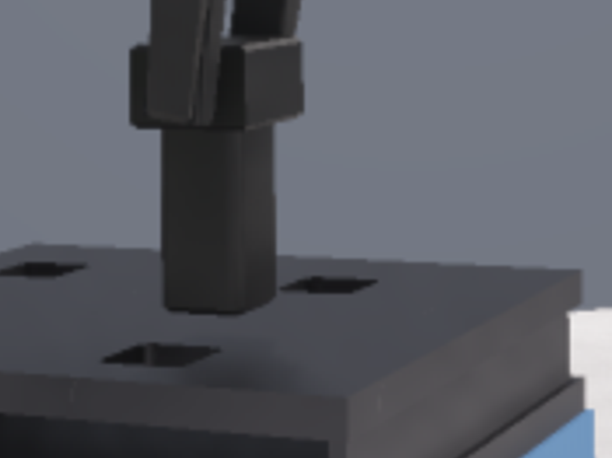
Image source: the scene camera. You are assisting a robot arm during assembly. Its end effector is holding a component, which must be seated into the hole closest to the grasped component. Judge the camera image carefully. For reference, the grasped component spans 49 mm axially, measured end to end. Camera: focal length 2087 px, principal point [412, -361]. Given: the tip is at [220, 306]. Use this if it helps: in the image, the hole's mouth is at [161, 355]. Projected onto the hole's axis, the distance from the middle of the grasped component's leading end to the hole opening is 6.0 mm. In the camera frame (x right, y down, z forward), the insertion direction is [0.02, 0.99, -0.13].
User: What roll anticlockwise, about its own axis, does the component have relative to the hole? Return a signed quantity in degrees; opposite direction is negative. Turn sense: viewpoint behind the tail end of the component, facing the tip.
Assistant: 0.0
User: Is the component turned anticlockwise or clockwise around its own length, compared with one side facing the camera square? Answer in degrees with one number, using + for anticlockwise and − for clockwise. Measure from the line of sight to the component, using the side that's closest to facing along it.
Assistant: -28.0
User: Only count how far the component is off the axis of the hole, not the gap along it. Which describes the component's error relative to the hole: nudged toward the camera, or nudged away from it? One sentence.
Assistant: It's nudged away from the camera.
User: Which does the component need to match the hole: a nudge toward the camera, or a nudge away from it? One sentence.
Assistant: It needs a nudge toward the camera.
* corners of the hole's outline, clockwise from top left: [93, 362], [143, 342], [227, 348], [180, 368]
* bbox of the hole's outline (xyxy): [93, 342, 227, 368]
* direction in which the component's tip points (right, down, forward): [0.02, 0.99, -0.13]
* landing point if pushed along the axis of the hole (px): [220, 340]
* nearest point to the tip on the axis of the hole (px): [160, 320]
